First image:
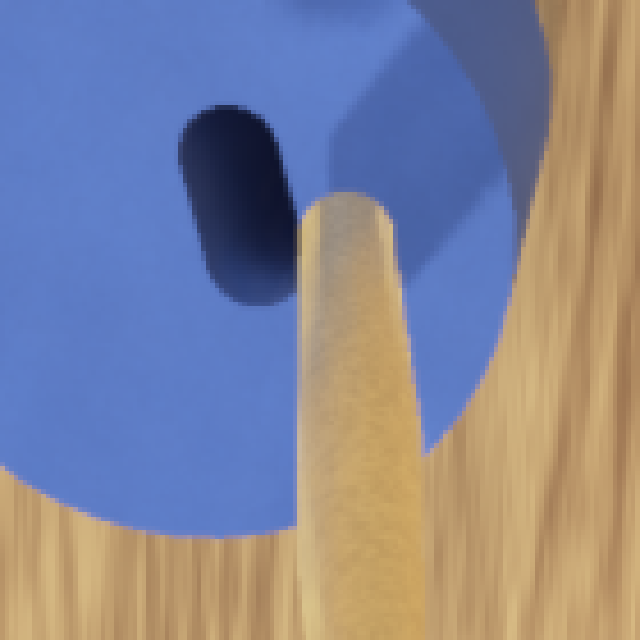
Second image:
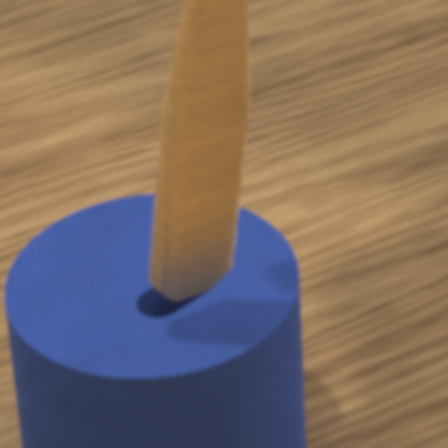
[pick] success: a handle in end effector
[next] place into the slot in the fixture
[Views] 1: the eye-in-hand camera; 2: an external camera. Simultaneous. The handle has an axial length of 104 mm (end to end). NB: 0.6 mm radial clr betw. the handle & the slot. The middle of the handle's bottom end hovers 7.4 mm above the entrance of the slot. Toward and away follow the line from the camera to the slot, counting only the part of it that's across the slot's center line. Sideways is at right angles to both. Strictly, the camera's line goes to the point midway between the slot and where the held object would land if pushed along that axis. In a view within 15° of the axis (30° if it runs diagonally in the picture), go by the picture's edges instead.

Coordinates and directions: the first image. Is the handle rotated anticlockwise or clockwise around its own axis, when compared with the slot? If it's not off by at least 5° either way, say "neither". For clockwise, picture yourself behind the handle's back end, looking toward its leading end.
clockwise
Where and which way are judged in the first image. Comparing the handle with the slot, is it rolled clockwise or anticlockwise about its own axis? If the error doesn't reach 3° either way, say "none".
clockwise
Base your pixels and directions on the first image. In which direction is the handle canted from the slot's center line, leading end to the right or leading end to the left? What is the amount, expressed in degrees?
left, 8°
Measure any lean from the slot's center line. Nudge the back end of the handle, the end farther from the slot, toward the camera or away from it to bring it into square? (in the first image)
Away from it
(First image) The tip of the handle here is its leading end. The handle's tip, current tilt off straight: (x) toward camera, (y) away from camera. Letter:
y
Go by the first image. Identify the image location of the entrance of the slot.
[242, 207]
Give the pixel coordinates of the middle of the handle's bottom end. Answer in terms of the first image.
[343, 275]
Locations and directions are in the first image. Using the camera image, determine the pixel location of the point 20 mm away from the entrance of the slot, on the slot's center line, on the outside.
[183, 306]
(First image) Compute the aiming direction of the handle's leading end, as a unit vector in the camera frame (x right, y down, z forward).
[0.01, -0.20, 0.98]
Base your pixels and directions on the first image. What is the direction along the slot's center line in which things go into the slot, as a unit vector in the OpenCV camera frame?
[0.18, -0.23, 0.96]
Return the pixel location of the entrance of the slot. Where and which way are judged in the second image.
[177, 291]
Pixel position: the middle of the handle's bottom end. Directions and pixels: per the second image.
[189, 287]
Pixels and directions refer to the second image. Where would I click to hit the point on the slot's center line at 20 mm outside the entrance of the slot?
[170, 193]
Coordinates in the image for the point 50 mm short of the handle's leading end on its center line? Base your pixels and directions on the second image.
[211, 51]
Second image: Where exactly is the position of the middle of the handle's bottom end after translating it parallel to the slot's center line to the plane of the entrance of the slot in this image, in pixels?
[191, 323]
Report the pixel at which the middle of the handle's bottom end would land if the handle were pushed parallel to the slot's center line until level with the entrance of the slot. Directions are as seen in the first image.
[359, 239]
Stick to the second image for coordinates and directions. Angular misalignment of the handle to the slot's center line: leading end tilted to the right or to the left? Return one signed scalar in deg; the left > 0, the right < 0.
6
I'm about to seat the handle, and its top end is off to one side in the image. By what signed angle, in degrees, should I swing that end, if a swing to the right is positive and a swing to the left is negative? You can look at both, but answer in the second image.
-6°
